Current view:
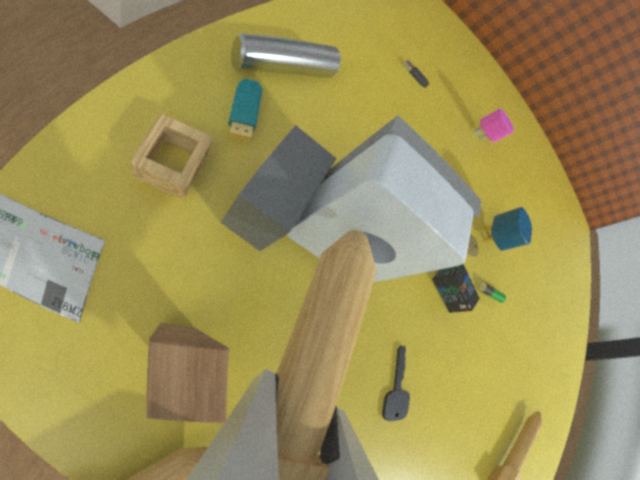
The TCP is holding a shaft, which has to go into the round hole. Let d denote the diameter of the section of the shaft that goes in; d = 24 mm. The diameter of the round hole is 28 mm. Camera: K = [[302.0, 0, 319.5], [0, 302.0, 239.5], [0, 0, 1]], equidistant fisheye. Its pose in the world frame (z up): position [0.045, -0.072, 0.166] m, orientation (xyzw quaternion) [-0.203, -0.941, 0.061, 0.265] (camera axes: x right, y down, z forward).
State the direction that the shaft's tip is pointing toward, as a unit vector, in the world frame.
[-0.78, -0.62, -0.07]

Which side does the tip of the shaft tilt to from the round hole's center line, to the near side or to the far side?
Far side

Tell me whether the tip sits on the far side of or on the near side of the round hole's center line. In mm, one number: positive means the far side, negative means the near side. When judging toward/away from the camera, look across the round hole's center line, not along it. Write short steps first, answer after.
Tip at (357, 235), round hole at (369, 248)
Gap along the axis ≈ 5.9 mm
Pushed straight in, it lands at (361, 225)
Its miss has a component of 18.3 px to the near side
Scale that way ≈ 1.05 px/mm
Offset = 18.3 / 1.05 = 17.4 mm
Answer: -17.4

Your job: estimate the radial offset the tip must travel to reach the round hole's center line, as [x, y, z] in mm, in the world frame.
[-8.4, 12.0, -12.0]

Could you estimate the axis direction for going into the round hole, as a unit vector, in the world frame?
[-0.82, -0.57, 0.00]

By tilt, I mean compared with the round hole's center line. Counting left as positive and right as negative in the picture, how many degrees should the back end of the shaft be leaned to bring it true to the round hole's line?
5°

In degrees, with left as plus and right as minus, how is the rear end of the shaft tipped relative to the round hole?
-5°
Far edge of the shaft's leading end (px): (355, 240)
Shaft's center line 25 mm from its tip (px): (340, 287)
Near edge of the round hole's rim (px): (375, 235)
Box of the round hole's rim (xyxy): [343, 231, 395, 263]
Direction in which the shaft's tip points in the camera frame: [0.32, -0.82, 0.47]
